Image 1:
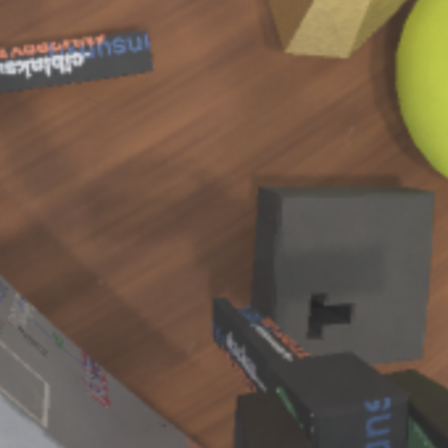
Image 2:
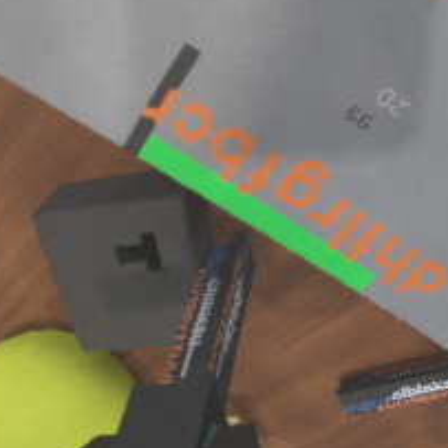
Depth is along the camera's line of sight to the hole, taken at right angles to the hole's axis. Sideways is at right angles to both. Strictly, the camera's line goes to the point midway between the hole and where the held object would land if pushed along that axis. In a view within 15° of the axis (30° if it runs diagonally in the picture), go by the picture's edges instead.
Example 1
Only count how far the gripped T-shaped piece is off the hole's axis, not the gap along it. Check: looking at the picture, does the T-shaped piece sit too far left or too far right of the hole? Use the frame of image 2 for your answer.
Too far right
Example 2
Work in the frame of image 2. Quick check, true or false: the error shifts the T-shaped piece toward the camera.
True
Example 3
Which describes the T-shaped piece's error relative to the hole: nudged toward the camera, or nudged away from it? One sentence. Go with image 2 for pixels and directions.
It's nudged toward the camera.
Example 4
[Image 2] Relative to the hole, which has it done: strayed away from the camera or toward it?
toward
